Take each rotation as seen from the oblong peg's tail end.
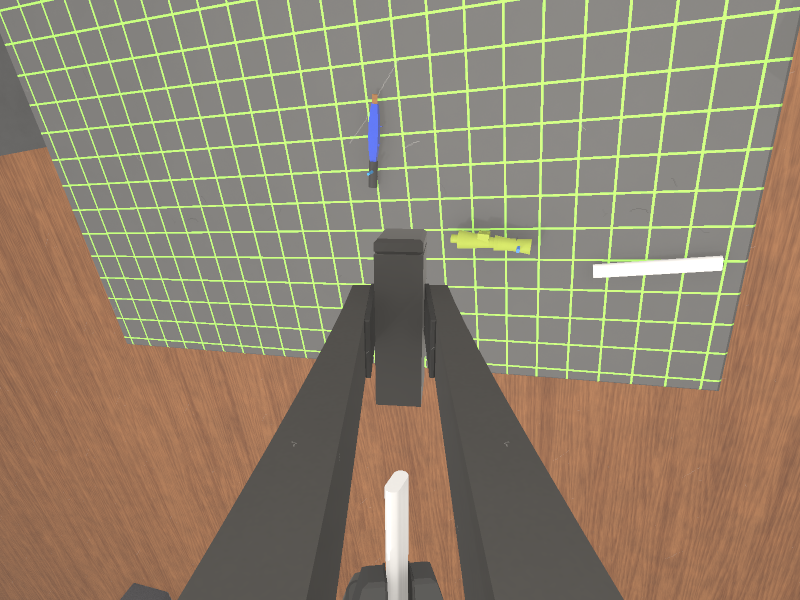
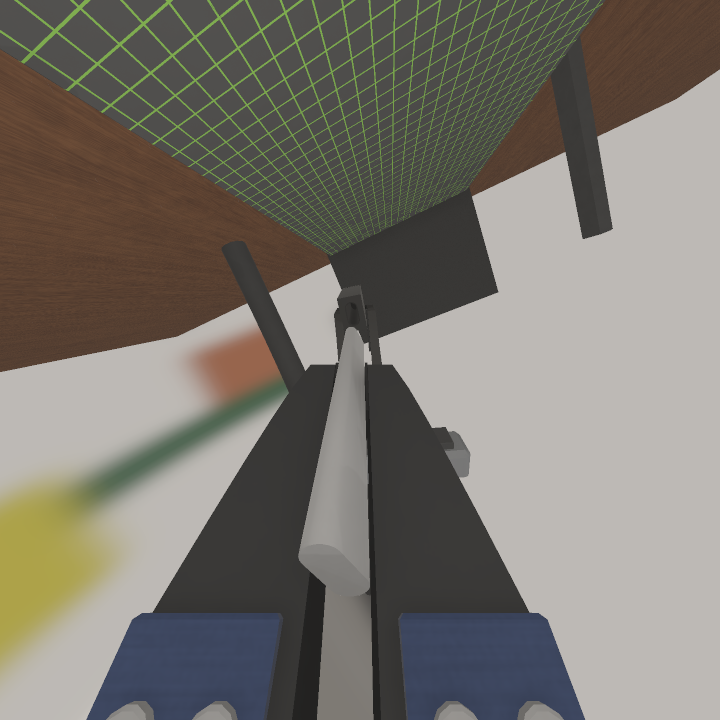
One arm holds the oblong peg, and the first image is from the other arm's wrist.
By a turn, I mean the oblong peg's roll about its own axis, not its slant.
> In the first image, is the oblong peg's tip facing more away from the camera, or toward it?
Toward
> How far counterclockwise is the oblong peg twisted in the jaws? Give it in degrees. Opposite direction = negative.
+28.9
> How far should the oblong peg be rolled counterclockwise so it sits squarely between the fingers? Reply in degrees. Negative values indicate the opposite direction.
-28.9
